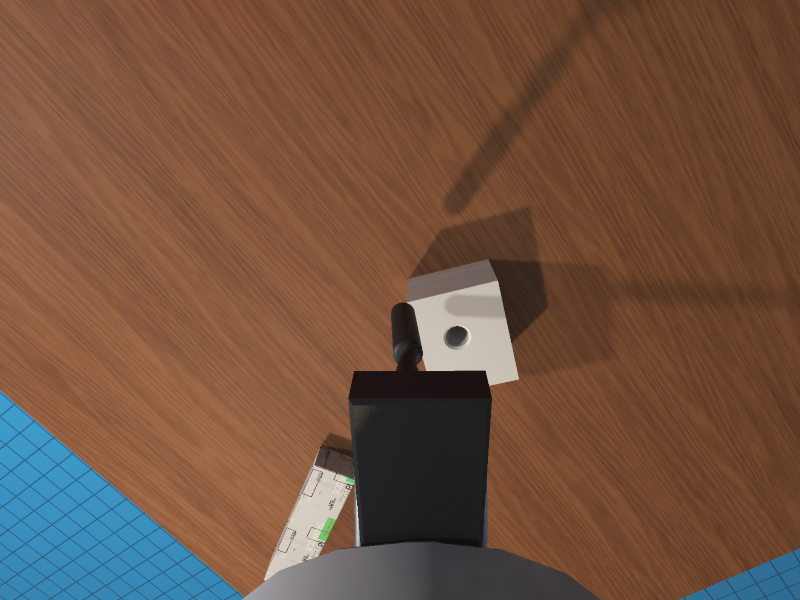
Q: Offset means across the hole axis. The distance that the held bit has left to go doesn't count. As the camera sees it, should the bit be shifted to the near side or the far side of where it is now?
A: the far side
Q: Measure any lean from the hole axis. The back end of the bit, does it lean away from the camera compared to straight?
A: No
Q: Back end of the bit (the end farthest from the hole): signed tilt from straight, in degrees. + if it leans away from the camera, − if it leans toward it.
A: -2.9°
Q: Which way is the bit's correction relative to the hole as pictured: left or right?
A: Right
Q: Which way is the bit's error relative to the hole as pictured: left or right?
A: Left
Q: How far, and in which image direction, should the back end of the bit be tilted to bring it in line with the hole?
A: 4.8° to the left
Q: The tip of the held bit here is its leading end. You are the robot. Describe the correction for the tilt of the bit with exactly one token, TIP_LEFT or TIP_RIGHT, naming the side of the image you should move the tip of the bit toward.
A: TIP_RIGHT
